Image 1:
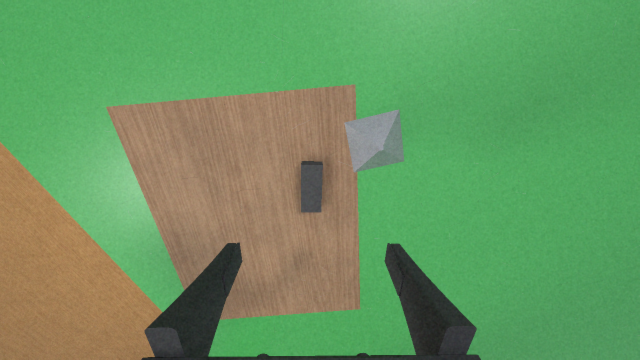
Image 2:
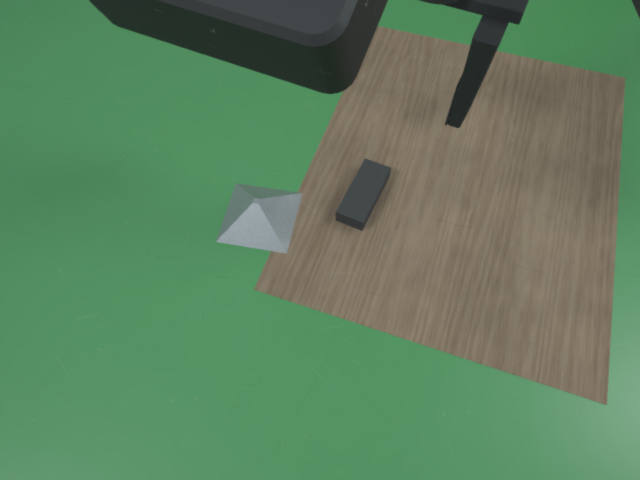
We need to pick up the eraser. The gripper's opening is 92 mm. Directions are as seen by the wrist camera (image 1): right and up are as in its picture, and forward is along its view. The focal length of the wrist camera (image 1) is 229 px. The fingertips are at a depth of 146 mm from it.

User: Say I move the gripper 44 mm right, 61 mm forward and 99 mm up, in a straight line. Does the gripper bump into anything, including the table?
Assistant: No

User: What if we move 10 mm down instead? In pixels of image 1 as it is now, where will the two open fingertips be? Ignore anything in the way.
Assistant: (241, 267) and (385, 267)

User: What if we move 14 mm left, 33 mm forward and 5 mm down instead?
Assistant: (238, 244) and (356, 244)
